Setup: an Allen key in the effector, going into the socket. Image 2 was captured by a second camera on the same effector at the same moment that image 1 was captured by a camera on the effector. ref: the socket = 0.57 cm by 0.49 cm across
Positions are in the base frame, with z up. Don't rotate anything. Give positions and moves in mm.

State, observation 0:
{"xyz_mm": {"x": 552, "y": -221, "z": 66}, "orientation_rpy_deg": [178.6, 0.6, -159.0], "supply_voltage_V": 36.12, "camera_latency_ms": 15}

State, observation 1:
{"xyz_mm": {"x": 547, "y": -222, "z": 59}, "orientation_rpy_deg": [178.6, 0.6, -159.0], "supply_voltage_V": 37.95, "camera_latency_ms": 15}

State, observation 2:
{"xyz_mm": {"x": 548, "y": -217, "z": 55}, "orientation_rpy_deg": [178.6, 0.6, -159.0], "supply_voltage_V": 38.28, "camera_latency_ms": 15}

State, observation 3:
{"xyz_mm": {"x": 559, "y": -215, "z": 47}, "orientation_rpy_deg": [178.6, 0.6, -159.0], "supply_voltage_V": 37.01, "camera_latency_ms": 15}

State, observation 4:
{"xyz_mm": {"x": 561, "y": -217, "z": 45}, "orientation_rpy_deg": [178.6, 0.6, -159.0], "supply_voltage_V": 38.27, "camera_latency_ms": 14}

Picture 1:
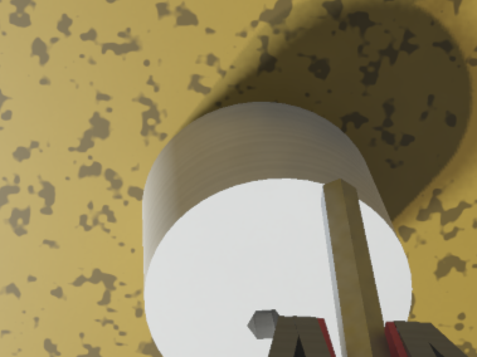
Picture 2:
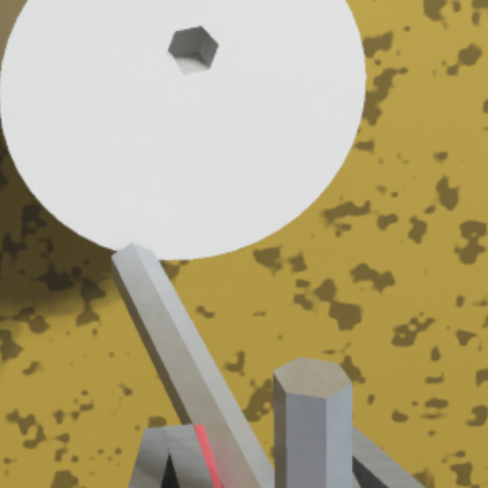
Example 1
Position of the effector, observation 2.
{"x": 548, "y": -217, "z": 55}
